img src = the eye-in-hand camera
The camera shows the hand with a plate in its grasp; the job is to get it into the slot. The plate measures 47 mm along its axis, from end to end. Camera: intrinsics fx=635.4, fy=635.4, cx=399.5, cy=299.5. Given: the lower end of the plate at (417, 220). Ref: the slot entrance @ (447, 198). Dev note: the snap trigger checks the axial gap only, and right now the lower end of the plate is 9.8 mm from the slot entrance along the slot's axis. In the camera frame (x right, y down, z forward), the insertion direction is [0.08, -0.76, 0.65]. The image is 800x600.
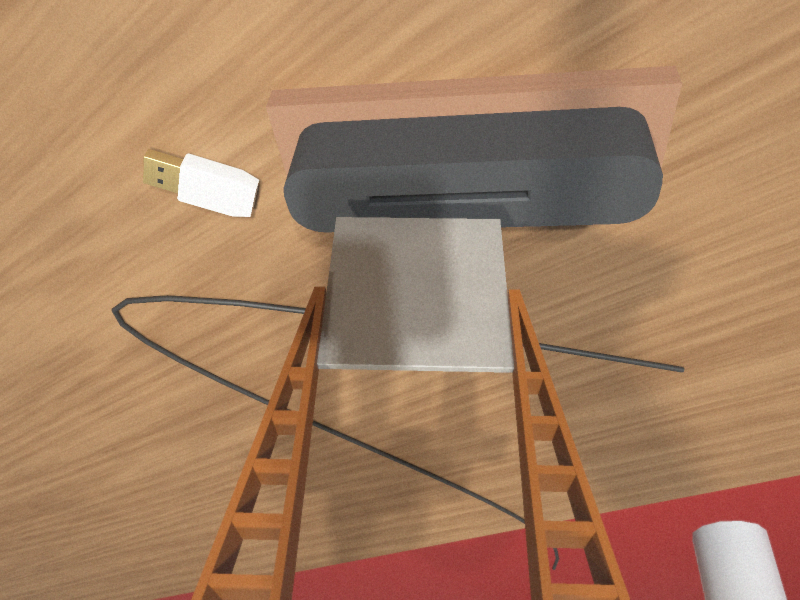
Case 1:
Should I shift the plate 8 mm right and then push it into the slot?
No. Tilt the plate's back end 2.7 degrees left and 2.2 degrees towards the camera, pivoting on its leading end. Roll it 5.9 degrees counterclockwise, as seen from its back end. Then make that move, and guide it straight in.

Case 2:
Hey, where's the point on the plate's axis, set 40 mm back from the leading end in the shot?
(415, 343)

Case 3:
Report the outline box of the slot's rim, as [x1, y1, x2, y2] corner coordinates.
[368, 192, 528, 204]

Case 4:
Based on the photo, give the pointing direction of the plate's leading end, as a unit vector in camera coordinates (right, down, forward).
[0.03, -0.78, 0.62]

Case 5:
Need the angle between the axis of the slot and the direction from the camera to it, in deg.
40.3 degrees

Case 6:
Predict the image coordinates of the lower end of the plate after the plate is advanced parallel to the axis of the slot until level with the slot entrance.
(420, 196)
